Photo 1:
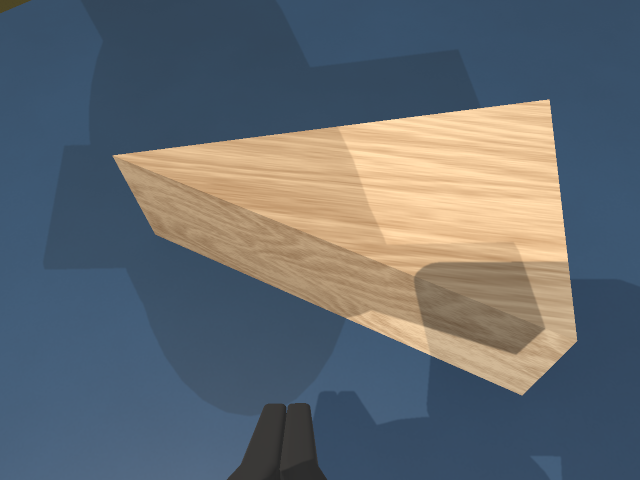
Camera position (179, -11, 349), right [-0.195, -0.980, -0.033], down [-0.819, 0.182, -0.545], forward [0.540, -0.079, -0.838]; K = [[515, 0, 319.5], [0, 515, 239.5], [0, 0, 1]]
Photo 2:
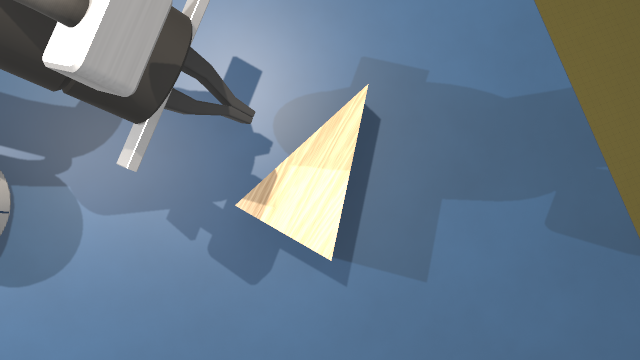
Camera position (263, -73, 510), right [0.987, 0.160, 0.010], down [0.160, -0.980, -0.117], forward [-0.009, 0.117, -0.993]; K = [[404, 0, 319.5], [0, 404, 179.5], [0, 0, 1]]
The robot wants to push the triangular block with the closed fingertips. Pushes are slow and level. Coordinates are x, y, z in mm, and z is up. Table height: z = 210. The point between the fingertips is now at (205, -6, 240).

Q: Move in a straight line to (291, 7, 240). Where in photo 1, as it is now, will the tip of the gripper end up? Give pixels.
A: (194, 142)

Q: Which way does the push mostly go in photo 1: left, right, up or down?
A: up

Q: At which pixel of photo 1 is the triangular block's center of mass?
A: (394, 228)

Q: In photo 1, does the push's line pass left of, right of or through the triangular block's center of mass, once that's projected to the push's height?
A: Left of it

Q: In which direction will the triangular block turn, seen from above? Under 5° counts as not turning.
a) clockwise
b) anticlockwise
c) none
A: a

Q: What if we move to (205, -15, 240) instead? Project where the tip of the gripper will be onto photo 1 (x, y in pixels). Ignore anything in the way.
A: (331, 422)

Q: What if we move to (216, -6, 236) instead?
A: (282, 387)

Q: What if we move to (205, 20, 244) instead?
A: (149, 456)

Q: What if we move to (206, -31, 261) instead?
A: (418, 370)

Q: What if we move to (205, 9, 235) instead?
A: (216, 453)

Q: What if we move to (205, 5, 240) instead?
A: (233, 443)
